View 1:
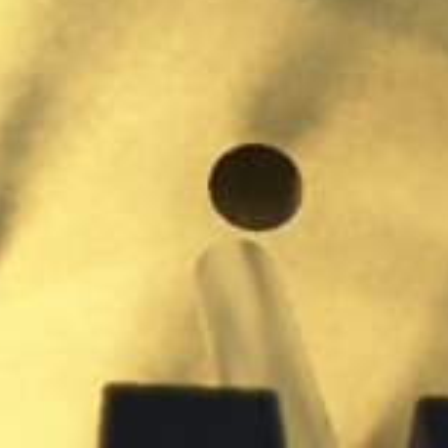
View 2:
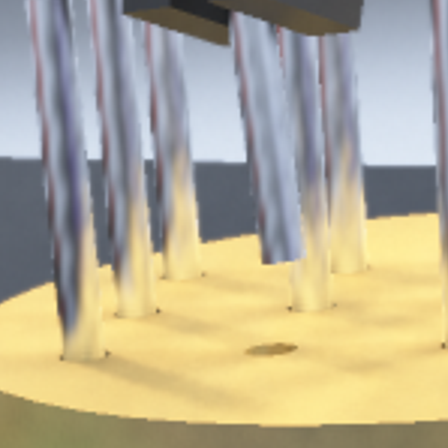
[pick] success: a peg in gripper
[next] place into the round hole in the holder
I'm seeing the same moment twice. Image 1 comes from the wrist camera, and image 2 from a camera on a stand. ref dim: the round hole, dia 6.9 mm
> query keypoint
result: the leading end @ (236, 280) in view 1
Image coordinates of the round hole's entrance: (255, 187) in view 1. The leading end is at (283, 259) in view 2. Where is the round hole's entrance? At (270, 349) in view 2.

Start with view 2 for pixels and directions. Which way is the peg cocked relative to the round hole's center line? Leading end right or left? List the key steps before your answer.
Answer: Leading end at (283, 259)
20 mm back along its center line: (262, 100)
If it were straight, that would be at (272, 99)
The difference has a component of 10.3 px left
At about 8.07 px/mm, that's 10.3 / 8.07 = 1.3 mm
Its tail end leans asin(1.3 / 20) = 4° that way, so its leading end points right
=> Right
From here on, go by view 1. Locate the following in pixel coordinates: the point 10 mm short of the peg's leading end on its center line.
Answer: (259, 361)
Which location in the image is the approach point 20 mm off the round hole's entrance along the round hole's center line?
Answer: (278, 327)
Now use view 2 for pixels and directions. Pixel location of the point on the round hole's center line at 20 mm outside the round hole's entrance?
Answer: (259, 194)
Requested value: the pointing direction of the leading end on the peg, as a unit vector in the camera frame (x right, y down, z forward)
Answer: [0.16, 0.94, 0.29]
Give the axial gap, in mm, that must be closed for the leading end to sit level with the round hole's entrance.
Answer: 11.5 mm
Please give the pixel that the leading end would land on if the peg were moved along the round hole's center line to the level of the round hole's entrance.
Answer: (290, 348)
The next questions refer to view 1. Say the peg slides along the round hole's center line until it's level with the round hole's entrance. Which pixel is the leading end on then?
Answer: (227, 204)
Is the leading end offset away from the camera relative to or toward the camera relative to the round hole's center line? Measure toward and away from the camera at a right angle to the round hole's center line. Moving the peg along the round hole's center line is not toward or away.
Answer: Away
